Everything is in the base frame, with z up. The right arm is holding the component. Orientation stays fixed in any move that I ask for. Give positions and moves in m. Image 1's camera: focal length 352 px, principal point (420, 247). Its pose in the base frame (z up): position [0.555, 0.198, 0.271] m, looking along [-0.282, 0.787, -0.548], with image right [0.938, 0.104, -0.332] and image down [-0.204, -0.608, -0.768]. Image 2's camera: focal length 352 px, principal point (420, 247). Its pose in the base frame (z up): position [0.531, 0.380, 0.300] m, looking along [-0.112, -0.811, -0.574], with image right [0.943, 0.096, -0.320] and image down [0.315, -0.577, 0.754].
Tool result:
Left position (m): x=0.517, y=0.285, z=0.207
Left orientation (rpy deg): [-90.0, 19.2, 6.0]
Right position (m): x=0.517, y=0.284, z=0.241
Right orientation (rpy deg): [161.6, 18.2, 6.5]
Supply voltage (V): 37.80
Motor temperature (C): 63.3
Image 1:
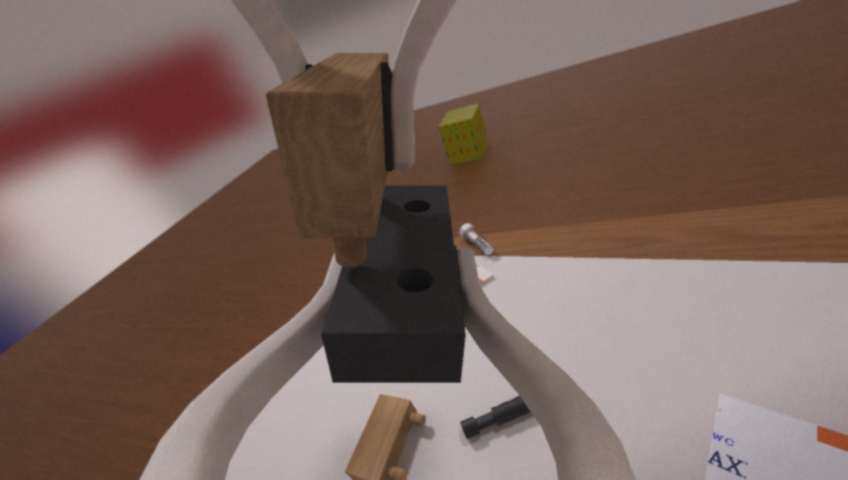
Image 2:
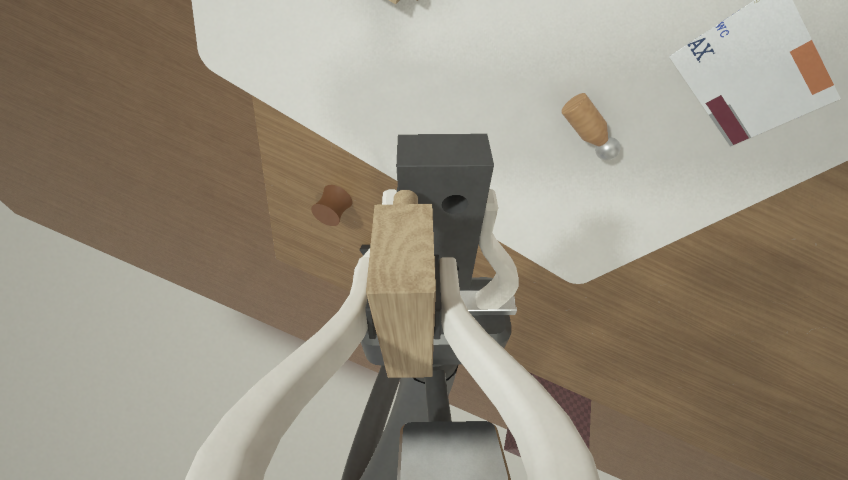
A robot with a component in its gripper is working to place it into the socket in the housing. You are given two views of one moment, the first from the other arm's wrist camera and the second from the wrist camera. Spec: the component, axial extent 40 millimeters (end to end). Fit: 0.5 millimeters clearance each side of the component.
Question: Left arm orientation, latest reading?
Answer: [-90.0, 19.2, 6.0]
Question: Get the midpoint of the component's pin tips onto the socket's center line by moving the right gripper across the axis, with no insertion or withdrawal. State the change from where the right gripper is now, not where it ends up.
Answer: x=0.015, y=-0.004, z=-0.005
